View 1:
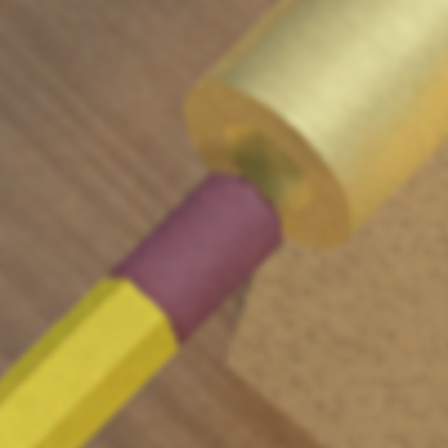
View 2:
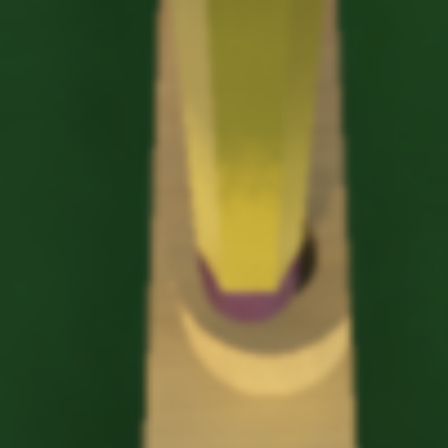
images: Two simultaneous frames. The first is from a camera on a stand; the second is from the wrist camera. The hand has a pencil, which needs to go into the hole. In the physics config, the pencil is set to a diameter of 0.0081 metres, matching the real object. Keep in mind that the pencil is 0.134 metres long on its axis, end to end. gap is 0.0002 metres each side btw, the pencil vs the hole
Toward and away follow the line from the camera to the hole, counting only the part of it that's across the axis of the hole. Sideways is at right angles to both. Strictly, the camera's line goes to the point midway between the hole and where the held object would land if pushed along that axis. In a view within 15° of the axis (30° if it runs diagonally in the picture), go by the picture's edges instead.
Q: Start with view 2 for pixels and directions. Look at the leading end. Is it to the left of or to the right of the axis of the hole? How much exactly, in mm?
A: 2 mm left
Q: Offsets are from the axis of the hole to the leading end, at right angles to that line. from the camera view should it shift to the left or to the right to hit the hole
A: to the right
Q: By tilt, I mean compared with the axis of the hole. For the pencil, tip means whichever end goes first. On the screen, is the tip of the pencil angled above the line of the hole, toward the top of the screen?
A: No
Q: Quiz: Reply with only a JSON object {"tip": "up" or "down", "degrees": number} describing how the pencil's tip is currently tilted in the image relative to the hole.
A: {"tip": "down", "degrees": 3}
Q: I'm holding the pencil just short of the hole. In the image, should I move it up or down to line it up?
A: up
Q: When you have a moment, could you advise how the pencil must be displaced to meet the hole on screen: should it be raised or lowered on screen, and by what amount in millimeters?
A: Raised, 3 mm
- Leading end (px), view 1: (253, 202)
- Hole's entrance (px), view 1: (267, 166)
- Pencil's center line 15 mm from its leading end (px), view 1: (125, 328)
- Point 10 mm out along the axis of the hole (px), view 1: (185, 247)
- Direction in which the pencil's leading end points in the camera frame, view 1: [0.69, -0.65, 0.30]
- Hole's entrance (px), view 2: (268, 253)
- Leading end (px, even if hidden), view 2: (249, 276)
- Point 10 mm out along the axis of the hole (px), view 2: (268, 235)
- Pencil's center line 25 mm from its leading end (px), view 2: (249, 215)
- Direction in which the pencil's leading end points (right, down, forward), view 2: [-0.01, 0.39, 0.92]
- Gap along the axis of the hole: 4 mm
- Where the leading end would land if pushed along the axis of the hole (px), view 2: (250, 283)
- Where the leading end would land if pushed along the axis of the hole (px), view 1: (289, 166)
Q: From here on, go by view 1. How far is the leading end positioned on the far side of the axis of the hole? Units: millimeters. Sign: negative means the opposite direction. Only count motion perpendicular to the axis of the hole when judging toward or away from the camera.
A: -3
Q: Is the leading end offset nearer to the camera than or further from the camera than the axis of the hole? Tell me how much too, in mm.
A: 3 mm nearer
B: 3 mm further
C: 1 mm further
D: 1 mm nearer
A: A
